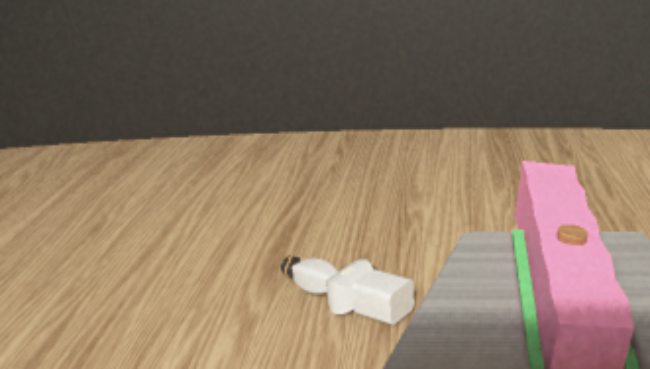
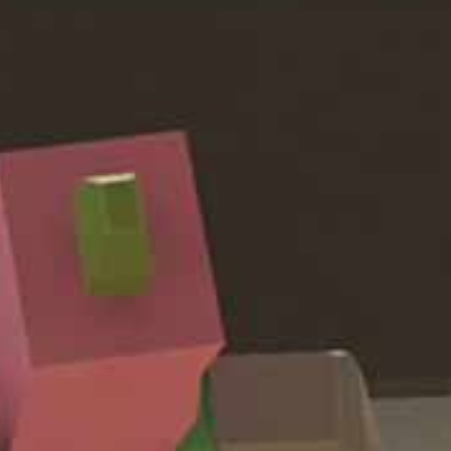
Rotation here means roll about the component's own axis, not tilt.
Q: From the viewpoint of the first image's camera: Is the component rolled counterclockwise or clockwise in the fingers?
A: Clockwise

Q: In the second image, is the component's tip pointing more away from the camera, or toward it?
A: Toward
